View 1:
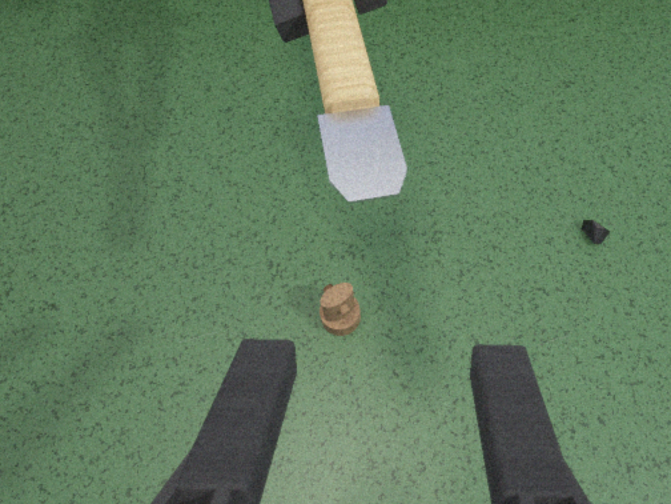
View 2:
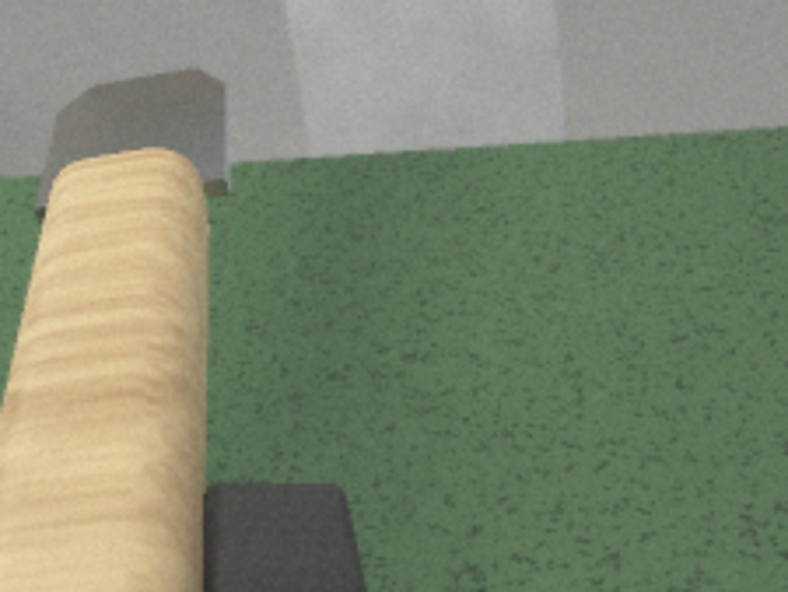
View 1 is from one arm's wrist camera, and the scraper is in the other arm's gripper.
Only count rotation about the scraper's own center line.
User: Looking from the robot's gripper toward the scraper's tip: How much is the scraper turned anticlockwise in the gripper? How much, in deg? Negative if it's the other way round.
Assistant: 13
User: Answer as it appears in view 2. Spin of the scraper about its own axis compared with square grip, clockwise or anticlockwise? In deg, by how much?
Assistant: anticlockwise, 13°
